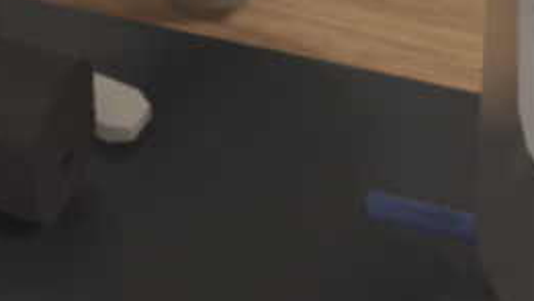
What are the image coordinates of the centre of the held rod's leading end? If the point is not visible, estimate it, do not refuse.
(366,204)
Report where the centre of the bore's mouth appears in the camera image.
(66,163)
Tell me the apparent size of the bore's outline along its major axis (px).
29 px
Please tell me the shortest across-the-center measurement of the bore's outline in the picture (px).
9 px
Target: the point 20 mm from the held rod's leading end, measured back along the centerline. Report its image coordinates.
(458,225)
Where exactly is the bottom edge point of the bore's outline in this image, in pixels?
(61,177)
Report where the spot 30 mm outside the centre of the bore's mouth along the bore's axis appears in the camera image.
(176,199)
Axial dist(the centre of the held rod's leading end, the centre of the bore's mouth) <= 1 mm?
no
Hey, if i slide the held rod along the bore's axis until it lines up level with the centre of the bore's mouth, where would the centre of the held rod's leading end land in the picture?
(75,115)
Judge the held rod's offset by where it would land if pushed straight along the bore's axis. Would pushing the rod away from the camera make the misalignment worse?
No
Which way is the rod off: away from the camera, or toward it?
toward
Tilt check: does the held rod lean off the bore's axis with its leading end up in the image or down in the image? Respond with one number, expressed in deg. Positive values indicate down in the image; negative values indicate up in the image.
4
